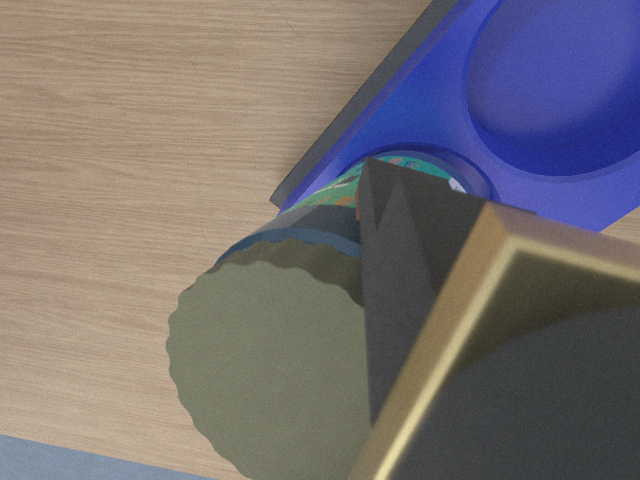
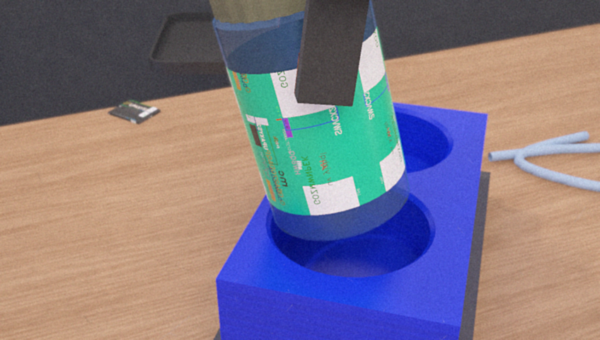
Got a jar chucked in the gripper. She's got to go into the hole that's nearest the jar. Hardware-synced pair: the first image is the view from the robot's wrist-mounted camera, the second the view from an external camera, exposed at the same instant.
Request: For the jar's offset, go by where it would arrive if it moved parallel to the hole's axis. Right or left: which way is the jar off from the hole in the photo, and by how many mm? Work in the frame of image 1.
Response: Left, 2 mm
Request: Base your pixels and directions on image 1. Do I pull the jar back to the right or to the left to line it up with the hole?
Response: right
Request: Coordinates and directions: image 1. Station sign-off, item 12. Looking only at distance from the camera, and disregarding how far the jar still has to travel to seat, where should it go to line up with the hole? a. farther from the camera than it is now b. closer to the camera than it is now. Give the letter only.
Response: a
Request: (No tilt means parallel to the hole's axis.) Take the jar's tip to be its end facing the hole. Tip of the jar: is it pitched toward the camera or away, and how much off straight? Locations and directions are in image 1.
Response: Away, 9.8°
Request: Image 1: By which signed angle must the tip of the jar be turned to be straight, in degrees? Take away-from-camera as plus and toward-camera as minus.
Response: -9.8°
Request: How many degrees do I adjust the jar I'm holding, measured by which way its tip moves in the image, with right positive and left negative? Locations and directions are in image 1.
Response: -11.0°
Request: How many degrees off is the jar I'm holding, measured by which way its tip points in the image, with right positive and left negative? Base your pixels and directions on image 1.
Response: 11.0°
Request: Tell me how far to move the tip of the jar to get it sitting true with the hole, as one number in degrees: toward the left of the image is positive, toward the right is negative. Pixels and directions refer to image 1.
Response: 11.0°
